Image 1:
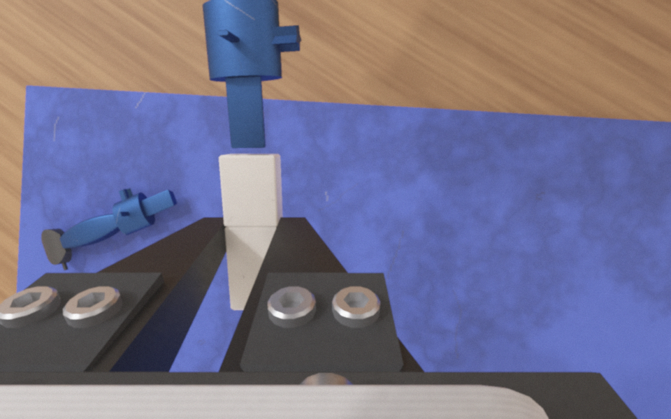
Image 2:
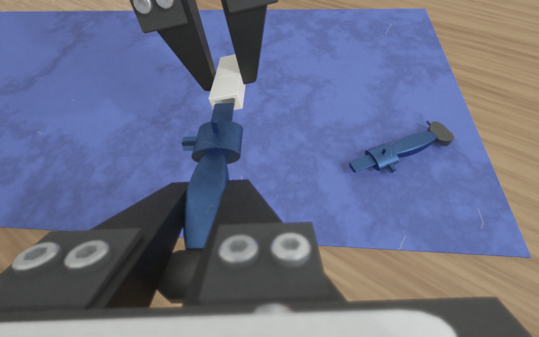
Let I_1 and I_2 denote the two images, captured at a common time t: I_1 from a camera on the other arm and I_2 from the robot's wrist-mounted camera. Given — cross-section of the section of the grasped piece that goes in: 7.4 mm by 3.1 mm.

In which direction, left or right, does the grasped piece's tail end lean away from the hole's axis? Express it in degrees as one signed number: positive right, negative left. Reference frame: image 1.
-1
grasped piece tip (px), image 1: x=250, y=147
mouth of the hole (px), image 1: x=250, y=154
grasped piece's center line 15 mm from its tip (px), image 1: x=244, y=70
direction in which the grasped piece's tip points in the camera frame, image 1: [0.02, 0.97, 0.23]
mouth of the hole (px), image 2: x=225, y=104
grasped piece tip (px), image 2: x=225, y=106
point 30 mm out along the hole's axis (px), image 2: x=213, y=161
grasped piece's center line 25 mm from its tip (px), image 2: x=216, y=153
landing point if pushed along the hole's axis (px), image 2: x=225, y=104
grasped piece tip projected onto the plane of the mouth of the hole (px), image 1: x=251, y=154
